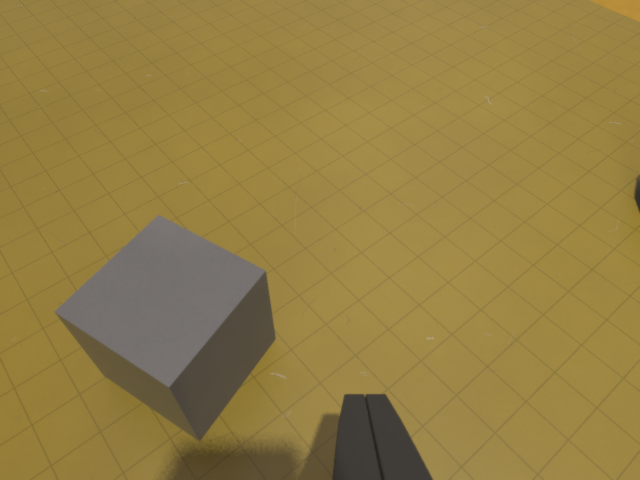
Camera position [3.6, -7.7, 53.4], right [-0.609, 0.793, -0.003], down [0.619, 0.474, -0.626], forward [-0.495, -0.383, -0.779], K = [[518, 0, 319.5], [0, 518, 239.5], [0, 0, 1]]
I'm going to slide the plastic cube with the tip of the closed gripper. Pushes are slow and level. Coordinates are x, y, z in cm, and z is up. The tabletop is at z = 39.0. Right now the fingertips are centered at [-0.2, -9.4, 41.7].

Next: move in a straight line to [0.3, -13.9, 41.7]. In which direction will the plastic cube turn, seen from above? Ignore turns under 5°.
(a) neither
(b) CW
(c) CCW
a
